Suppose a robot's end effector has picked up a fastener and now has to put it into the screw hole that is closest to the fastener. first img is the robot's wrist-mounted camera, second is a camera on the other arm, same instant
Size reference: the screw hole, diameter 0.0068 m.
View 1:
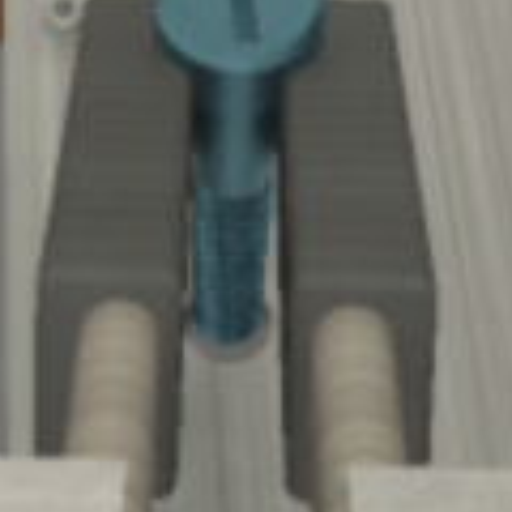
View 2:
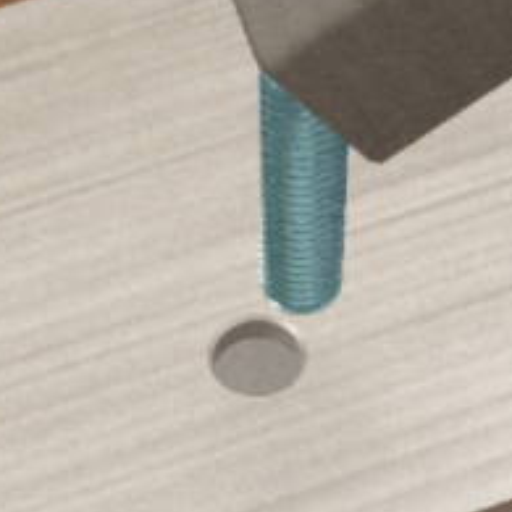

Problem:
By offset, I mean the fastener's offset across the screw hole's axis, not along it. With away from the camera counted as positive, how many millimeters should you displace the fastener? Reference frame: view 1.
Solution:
3.2 mm
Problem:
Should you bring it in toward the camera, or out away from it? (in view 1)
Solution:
Out away from it
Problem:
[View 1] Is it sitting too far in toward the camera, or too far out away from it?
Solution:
Too far in toward the camera
